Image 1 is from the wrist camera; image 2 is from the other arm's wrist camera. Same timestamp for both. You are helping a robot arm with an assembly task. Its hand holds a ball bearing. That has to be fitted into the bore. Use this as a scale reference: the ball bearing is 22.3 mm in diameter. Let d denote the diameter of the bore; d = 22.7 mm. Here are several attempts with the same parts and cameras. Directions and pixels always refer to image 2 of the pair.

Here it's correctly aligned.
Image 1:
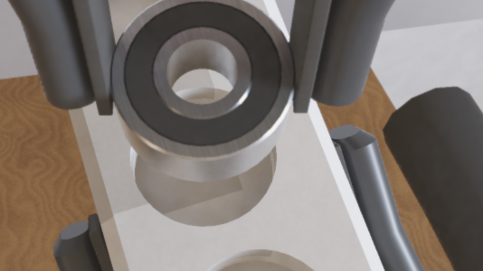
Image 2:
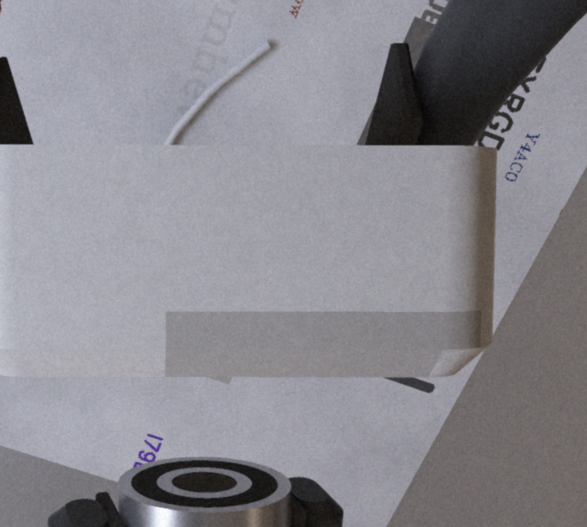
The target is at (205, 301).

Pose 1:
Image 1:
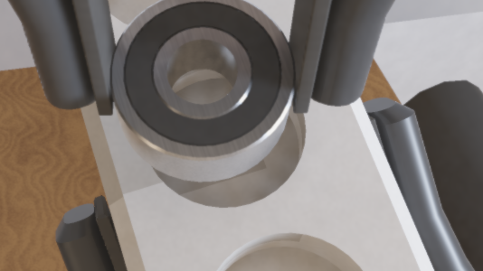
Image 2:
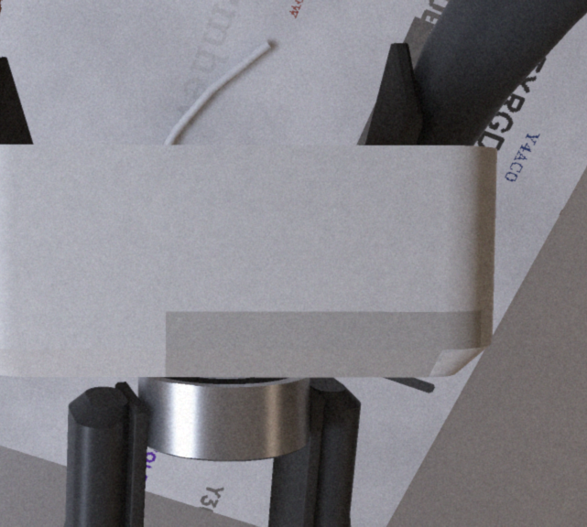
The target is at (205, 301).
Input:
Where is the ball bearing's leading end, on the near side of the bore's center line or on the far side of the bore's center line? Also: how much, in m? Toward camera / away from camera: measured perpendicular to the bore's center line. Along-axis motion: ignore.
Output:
Far side, 0.002 m
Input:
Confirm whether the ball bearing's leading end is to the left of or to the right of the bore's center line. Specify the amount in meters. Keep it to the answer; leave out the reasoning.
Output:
Right, 0.002 m
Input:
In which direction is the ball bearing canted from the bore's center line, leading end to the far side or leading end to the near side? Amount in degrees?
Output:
0°
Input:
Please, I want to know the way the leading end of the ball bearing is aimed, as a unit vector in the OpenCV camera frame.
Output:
[0.00, -1.00, -0.06]

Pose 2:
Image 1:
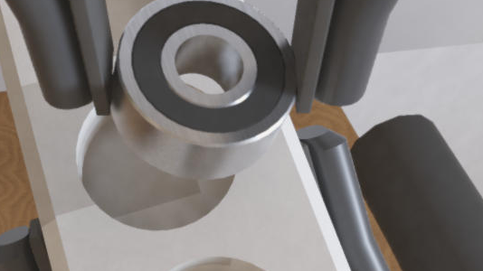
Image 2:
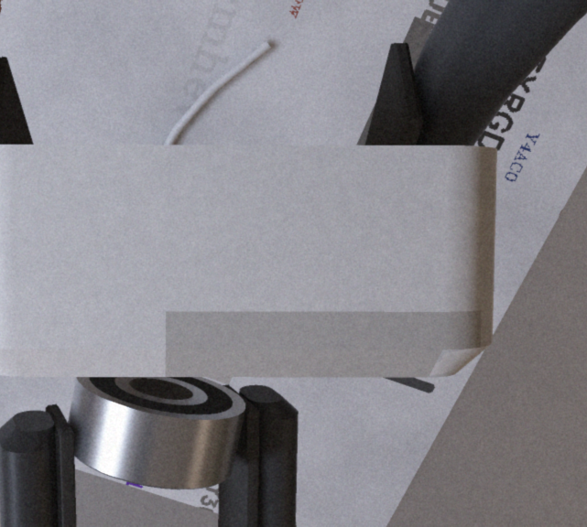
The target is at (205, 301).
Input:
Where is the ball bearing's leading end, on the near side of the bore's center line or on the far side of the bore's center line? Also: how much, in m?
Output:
Far side, 0.001 m
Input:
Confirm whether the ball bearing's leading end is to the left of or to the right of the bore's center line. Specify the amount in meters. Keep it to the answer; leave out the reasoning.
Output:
Left, 0.006 m
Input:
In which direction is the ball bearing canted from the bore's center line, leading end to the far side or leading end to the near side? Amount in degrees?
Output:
Near side, 4°
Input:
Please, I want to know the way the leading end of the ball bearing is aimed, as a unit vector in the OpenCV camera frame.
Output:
[0.18, -0.97, -0.13]

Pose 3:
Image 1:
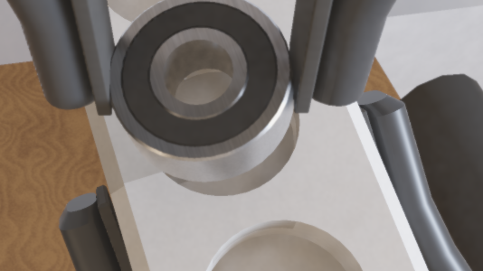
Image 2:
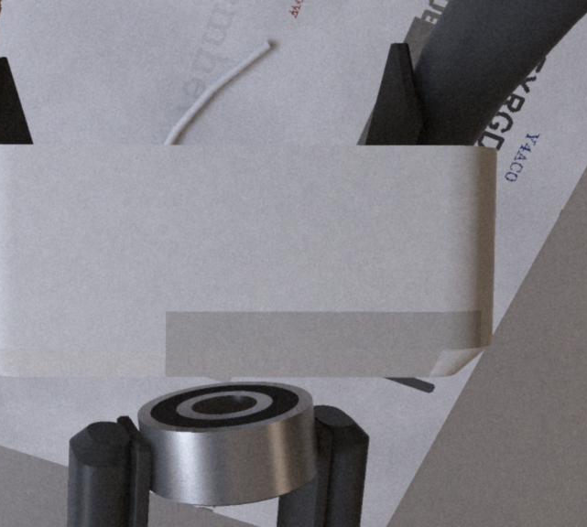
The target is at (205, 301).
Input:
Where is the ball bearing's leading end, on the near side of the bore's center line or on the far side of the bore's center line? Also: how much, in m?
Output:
Near side, 0.001 m
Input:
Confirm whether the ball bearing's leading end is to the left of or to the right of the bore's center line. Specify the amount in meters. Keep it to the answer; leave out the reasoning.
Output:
Right, 0.002 m
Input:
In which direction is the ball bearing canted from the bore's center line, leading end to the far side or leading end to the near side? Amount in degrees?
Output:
Near side, 3°
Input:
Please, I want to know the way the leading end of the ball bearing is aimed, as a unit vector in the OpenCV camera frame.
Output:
[-0.11, -0.99, -0.10]

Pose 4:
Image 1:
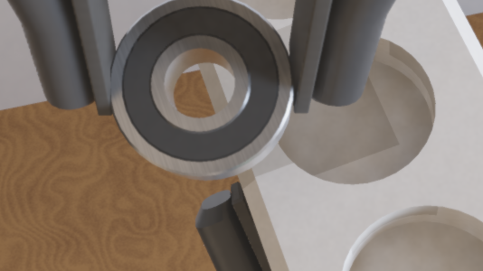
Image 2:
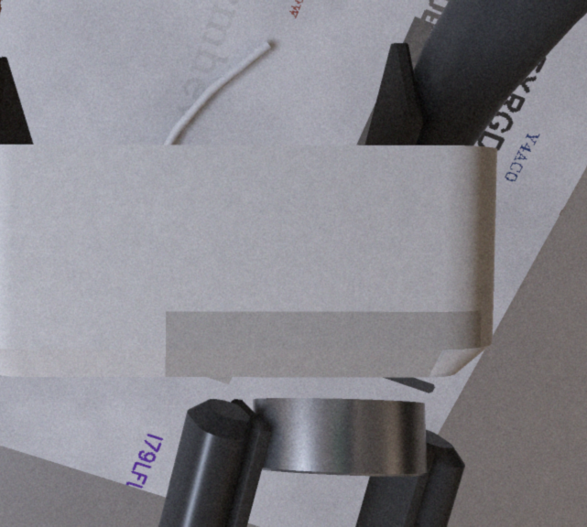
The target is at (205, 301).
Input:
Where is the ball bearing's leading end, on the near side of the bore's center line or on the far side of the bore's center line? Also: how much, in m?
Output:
Far side, 0.006 m
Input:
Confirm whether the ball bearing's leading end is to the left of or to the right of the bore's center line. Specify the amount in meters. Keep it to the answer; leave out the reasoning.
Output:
Right, 0.017 m
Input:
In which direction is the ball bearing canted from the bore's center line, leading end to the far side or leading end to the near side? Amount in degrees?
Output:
Far side, 15°
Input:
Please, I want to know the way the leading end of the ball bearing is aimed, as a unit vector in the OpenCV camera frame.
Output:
[0.03, -0.98, 0.19]
